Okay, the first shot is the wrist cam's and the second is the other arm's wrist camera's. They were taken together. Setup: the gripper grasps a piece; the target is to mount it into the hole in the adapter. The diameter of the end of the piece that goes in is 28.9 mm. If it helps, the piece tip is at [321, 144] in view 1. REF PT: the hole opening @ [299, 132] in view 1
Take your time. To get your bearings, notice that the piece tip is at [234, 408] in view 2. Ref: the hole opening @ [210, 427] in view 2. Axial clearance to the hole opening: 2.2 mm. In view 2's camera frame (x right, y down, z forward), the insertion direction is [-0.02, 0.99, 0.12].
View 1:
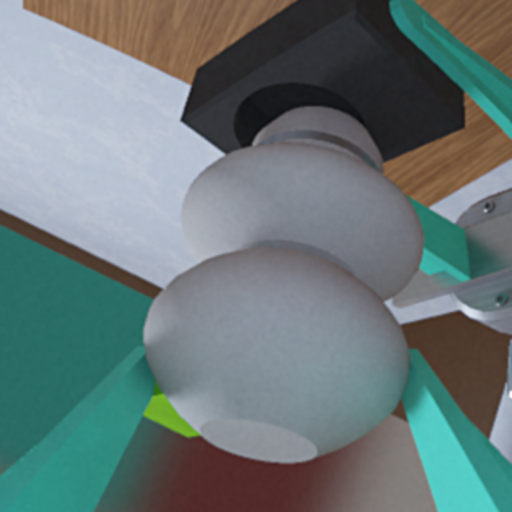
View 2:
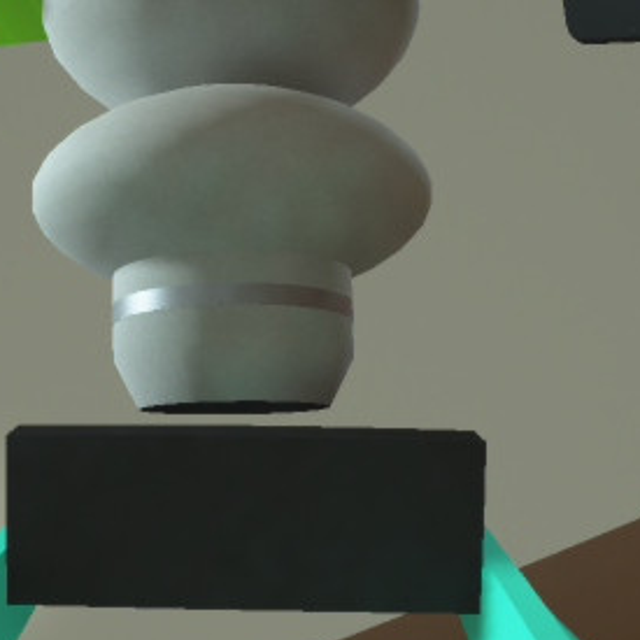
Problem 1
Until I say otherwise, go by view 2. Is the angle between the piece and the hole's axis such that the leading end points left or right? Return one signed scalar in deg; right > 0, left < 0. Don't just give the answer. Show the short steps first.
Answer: Leading end at [234, 408]
50 mm back along its center line: [230, 27]
If it were straight, that would be at [241, 21]
The difference has a component of 10.7 px left
At about 7.87 px/mm, that's 10.7 / 7.87 = 1.4 mm
Its rear end leans asin(1.4 / 50) = 2° that way, so its leading end points right
=> 2

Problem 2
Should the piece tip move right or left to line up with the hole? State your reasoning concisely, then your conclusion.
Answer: Leading end at [234, 408], hole at [210, 427]
Gap along the axis ≈ 2.2 mm
Pushed straight in, it lands at [234, 426]
Its miss has a component of 23.3 px right
Scale that way ≈ 8.15 px/mm
Offset = 23.3 / 8.15 = 2.9 mm
=> Left

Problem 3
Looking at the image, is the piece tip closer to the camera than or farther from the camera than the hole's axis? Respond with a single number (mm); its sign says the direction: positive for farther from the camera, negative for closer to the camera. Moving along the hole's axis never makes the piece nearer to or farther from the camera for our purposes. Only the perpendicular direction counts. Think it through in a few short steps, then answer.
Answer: View 2: leading end at [234, 408], hole at [210, 427]
View 1: leading end at [321, 144], hole at [299, 132]
Let g be the gap along the axis, d the offset away from view 2's camera, and s the offset to the right in view 2
s ≈ 2.9 mm
In view 2 it looks 2.3 mm out along the axis: 1.0 g - 0.01 d = 2.3
In view 1 it looks 5.1 mm across the axis (right is positive): -0.8 d + 0.6 s = 5.1
Solving: g = 2.3 mm, d = -4.2 mm
=> -4.2

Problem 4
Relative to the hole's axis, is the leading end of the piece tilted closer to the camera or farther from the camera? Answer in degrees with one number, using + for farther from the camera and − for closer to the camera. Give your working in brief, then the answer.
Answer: Leading end at [234, 408]
50 mm back along its center line: [230, 27]
If it were straight, that would be at [241, 21]
The difference has a component of 6.1 px farther from the camera
At about 3.03 px/mm, that's 6.1 / 3.03 = 2.0 mm
Its rear end leans asin(2.0 / 50) = 2° that way, so its leading end points closer to the camera
=> -2

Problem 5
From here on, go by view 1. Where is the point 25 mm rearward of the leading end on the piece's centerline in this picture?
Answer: [301, 233]

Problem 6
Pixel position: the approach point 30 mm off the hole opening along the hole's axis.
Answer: [281, 241]

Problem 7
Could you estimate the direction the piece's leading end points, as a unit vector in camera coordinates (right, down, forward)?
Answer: [0.17, -0.89, 0.42]

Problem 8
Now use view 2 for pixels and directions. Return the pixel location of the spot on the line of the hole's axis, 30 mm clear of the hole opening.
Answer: [214, 192]

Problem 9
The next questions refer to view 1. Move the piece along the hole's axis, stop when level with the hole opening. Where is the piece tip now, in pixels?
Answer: [322, 137]
